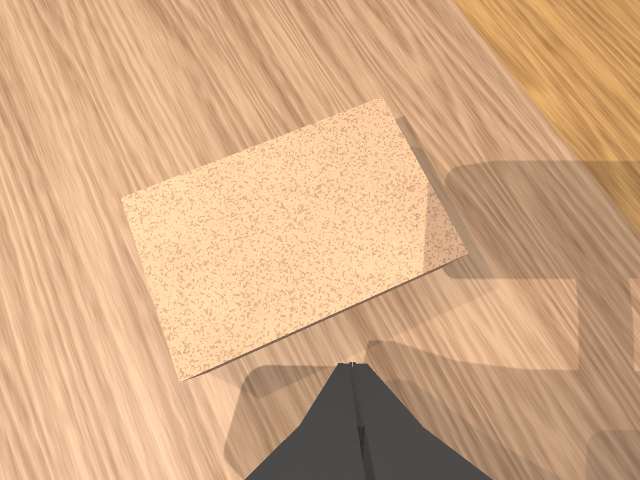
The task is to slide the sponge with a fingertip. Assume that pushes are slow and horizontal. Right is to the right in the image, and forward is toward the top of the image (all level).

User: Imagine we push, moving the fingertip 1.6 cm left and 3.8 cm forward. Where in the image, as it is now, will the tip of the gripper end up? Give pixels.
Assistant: (302, 257)

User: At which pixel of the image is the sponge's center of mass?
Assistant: (294, 235)

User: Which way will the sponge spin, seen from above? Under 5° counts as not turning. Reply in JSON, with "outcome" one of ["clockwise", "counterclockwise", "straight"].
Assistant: {"outcome": "straight"}

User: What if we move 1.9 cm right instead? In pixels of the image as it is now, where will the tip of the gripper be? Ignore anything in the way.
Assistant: (412, 378)
